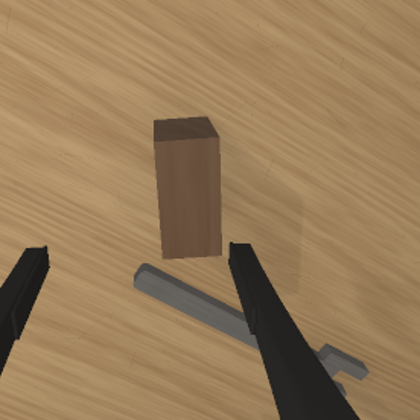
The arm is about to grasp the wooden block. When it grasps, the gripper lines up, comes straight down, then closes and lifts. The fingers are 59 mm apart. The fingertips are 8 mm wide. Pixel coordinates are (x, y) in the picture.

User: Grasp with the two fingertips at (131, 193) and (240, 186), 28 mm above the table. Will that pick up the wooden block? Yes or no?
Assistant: Yes
